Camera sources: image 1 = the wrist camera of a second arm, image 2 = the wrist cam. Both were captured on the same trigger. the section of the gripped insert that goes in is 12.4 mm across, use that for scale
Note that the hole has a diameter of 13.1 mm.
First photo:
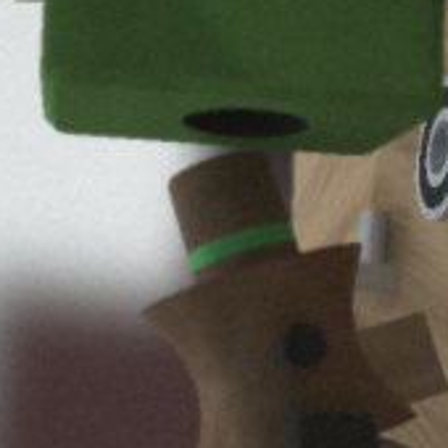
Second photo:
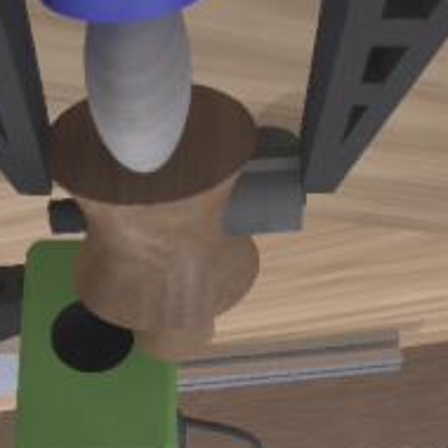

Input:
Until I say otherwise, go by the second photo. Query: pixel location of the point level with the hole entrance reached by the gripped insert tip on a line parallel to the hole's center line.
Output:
(174, 339)

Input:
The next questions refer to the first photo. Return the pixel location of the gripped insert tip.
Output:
(217, 169)

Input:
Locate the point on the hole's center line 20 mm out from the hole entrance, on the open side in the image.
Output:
(239, 318)

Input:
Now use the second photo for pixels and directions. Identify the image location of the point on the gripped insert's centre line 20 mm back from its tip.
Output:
(160, 226)

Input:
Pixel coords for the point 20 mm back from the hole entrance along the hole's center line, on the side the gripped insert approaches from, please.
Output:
(82, 266)

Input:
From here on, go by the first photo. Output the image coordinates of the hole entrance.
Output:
(245, 124)

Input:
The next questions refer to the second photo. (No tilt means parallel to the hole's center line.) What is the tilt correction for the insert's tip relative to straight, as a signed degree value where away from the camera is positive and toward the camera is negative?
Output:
+18°

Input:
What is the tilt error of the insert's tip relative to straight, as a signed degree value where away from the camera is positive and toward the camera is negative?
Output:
-18°

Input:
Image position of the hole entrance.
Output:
(92, 334)

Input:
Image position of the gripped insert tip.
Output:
(174, 332)

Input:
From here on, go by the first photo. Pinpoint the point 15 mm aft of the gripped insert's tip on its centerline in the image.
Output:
(255, 292)

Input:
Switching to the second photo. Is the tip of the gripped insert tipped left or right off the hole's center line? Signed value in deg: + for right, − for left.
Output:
6

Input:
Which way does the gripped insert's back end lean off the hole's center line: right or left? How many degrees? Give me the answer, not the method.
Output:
left, 6 degrees

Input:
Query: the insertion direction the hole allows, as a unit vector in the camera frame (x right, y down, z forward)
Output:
[-0.07, 0.35, 0.93]

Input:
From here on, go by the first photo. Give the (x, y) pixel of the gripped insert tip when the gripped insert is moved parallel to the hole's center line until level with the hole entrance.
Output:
(218, 147)

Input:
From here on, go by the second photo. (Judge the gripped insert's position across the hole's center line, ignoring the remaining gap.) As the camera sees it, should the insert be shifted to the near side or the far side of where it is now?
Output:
the far side

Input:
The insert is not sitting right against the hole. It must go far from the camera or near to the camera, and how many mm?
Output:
Far from the camera, by 1 mm.

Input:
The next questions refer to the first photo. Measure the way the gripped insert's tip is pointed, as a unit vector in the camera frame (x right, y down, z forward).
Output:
[-0.30, -0.95, 0.13]

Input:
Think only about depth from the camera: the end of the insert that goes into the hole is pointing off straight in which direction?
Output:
Away from the camera

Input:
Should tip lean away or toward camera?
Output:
toward

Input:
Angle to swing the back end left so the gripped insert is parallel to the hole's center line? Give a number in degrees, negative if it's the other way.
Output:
19

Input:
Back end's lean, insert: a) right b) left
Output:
a
